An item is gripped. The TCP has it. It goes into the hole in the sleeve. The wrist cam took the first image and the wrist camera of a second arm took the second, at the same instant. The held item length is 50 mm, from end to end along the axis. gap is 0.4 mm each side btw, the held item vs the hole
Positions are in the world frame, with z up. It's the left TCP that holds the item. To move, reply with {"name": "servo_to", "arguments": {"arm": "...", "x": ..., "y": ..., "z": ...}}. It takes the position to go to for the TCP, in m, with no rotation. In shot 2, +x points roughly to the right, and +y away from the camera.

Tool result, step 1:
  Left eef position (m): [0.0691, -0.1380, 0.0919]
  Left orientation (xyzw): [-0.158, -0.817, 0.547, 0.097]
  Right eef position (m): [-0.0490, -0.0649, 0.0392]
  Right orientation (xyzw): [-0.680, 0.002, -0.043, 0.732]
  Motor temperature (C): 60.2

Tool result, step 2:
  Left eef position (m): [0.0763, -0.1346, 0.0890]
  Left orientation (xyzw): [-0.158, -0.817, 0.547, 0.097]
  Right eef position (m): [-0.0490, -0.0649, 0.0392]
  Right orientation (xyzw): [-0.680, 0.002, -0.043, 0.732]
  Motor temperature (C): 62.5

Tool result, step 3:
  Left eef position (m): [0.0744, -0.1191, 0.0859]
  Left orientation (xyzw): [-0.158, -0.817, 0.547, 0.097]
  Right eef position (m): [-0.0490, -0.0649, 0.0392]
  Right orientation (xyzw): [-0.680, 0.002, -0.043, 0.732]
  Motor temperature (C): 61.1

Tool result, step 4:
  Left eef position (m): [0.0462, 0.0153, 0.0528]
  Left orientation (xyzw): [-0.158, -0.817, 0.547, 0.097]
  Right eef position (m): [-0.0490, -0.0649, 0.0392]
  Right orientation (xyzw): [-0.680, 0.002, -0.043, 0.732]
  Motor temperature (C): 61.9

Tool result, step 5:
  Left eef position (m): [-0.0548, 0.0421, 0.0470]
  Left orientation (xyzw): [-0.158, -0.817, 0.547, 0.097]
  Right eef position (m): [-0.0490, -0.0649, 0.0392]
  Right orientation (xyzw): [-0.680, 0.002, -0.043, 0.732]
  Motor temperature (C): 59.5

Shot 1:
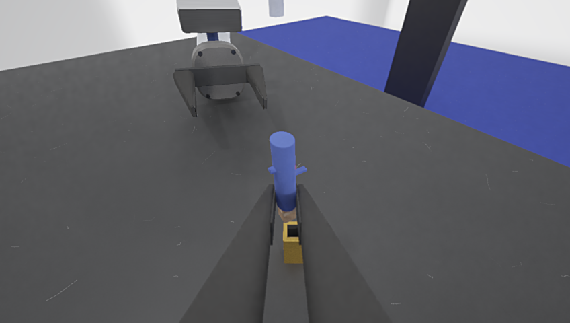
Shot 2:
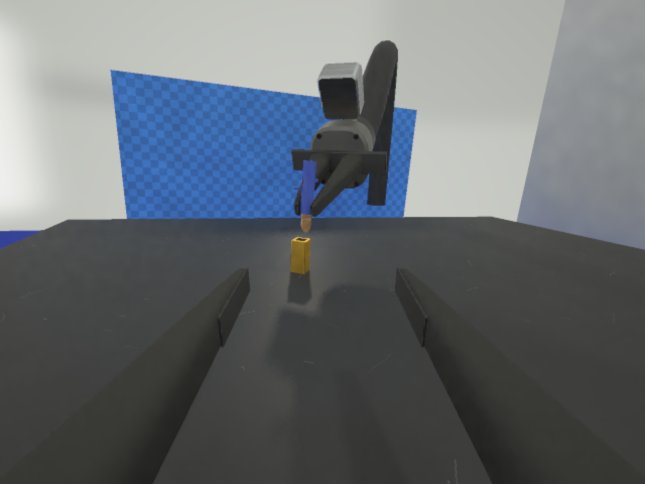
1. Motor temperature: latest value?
59.5 C
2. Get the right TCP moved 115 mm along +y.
{"name": "servo_to", "arguments": {"arm": "right", "x": -0.0490, "y": 0.0501, "z": 0.0392}}
